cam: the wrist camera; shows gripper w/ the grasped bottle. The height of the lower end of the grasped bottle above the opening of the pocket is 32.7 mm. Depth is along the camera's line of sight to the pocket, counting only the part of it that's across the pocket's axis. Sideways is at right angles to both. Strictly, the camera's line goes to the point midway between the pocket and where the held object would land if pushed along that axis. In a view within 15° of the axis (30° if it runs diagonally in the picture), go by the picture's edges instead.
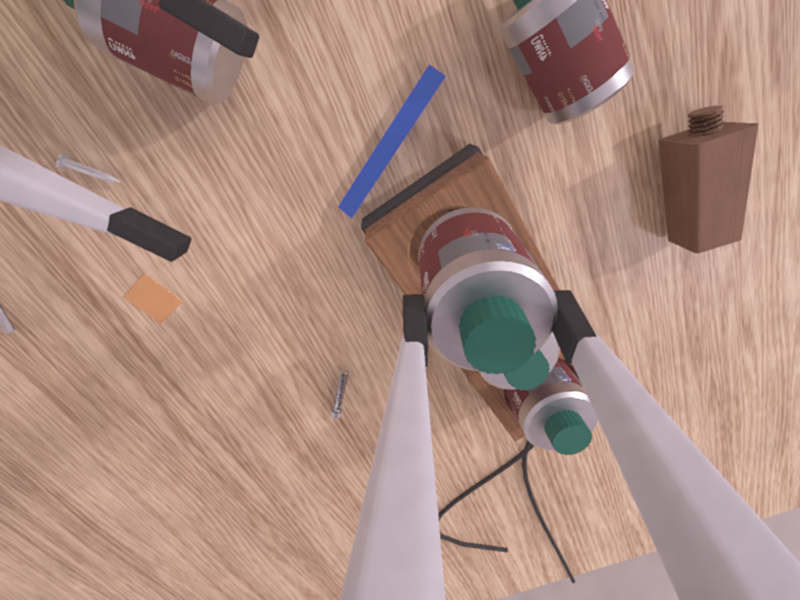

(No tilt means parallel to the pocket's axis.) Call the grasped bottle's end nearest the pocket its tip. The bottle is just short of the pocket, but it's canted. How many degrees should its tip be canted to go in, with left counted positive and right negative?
+5.6°

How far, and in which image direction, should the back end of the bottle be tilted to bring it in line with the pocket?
5.6° to the right

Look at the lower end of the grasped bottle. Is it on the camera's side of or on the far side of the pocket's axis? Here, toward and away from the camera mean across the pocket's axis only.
camera's side

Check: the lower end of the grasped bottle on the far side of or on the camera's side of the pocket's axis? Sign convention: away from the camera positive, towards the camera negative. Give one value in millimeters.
-8.8

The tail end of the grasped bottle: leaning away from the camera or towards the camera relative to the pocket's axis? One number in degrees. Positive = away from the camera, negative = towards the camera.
+2.5

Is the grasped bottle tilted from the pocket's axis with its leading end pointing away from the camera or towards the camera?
towards
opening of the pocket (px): (452, 251)
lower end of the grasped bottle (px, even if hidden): (467, 253)
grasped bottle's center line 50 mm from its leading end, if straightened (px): (499, 304)
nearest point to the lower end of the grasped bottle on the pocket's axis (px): (465, 275)
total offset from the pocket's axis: 10.3 mm
